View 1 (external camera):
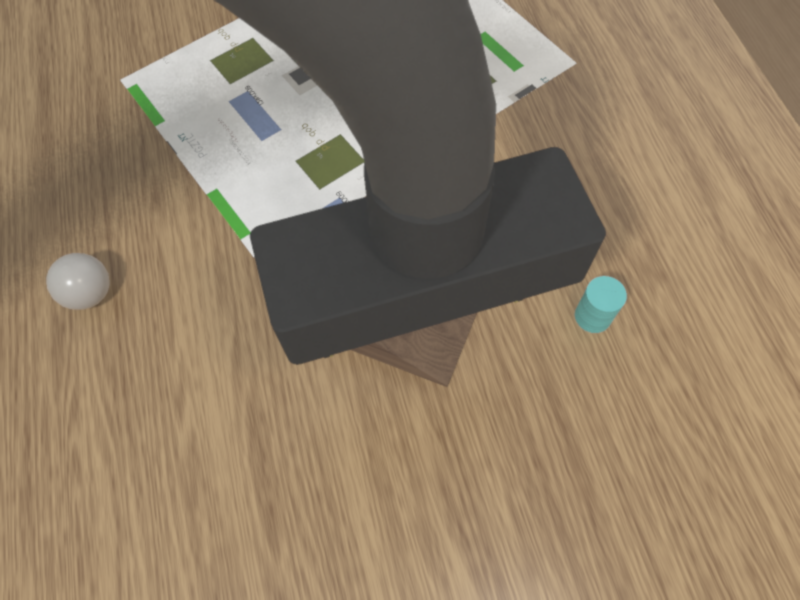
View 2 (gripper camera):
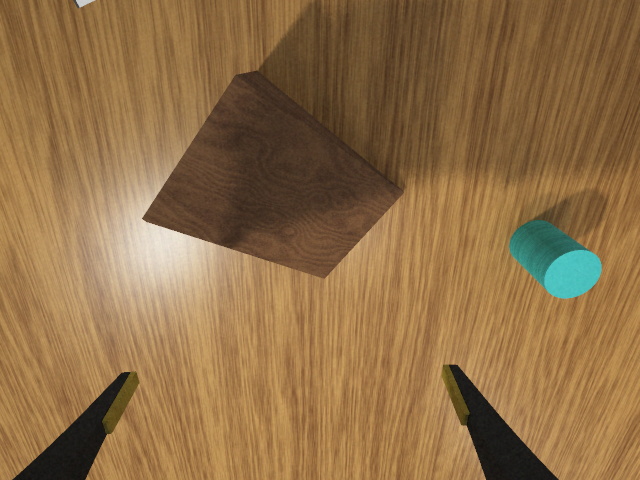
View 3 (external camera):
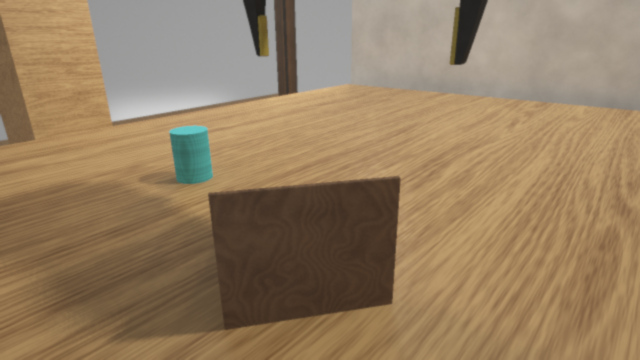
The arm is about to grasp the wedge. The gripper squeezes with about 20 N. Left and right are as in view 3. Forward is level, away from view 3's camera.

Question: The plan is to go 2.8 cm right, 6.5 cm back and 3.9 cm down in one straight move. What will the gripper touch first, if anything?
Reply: Nothing
